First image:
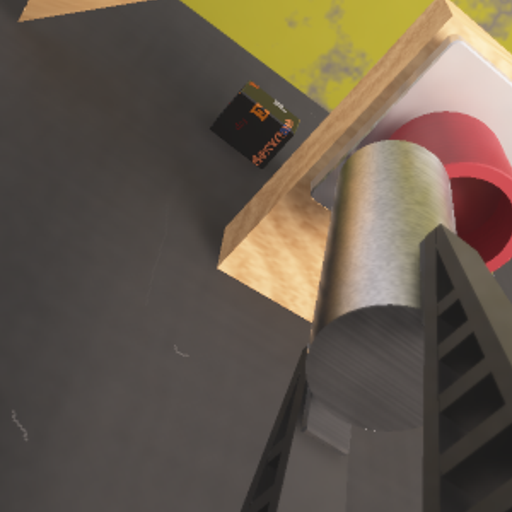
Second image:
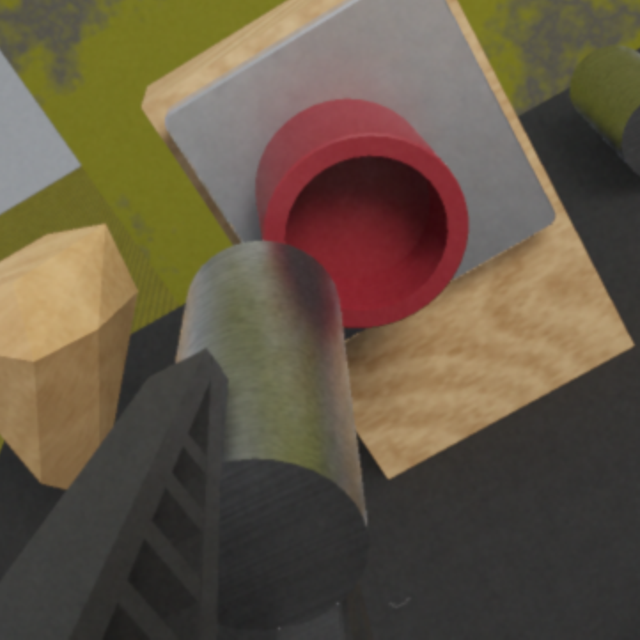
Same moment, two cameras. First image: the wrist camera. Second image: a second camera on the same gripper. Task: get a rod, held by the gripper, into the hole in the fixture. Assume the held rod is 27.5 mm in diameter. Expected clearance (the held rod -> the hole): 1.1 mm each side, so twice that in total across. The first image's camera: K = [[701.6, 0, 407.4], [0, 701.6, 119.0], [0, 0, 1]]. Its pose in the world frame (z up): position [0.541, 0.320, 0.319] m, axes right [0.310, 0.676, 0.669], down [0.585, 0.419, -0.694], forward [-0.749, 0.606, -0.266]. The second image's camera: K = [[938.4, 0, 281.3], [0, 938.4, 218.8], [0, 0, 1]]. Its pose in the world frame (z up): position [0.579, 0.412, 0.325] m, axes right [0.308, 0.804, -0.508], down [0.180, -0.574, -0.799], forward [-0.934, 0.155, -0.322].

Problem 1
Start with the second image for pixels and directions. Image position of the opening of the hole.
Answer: (366, 235)
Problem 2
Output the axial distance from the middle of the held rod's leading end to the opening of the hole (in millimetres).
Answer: 4.5
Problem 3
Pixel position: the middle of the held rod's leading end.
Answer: (263, 310)
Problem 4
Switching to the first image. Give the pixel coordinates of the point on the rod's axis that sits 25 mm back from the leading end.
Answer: (391, 252)
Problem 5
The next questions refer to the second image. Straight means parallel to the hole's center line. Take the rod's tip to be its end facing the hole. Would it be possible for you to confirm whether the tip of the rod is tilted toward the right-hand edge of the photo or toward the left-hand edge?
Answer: It is tilted toward the right-hand edge.
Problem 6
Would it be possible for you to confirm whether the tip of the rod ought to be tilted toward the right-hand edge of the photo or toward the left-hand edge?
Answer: It ought to be tilted toward the left-hand edge.
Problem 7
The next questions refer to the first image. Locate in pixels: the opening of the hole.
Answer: (458, 226)
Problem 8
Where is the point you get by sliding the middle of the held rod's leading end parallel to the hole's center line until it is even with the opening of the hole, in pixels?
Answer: (391, 181)
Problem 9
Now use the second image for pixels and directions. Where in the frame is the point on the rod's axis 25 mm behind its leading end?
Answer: (261, 391)
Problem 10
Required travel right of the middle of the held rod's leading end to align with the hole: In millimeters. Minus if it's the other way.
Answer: 21.6
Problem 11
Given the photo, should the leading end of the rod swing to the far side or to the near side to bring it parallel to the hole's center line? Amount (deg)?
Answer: 3.9° to the far side
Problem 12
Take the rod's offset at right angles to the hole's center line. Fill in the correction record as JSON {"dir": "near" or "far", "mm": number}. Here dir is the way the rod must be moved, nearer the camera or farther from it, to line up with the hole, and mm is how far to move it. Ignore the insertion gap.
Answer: {"dir": "near", "mm": 6.6}
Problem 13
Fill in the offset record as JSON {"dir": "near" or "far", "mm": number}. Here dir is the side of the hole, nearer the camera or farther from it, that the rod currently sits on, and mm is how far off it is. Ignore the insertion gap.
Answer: {"dir": "far", "mm": 6.6}
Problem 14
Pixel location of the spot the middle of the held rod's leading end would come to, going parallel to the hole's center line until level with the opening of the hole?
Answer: (261, 299)
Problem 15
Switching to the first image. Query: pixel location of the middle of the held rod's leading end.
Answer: (393, 191)
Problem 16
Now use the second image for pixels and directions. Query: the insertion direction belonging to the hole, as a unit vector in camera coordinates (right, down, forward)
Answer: [-0.08, -0.33, 0.94]
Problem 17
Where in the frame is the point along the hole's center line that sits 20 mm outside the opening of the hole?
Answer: (386, 278)
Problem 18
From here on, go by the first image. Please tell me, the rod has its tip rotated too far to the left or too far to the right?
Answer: Too far to the right.
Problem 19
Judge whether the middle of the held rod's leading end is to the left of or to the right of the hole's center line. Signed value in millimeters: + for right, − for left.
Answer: -13.7
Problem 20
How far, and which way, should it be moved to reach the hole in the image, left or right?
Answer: 13.7 mm right
